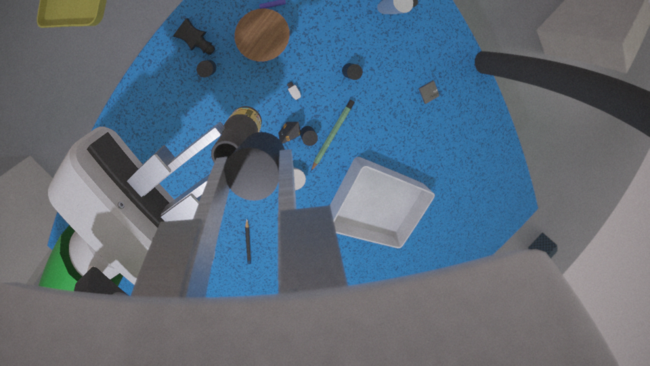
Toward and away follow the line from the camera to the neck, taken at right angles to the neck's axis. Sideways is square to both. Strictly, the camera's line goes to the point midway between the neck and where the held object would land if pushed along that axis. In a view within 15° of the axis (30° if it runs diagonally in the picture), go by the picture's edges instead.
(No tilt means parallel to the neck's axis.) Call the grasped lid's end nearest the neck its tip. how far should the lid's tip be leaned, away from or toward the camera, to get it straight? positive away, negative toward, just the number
-5.8°

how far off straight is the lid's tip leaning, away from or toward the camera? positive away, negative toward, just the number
+5.8°

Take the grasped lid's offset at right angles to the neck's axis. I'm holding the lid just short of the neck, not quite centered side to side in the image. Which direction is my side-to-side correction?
Leftward.

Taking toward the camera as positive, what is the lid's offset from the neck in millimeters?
10 mm

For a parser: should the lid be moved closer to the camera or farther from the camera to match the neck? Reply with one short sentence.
It should be moved farther from the camera.

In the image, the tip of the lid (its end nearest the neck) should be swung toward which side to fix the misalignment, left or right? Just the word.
left

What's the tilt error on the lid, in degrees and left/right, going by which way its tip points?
5.4° right
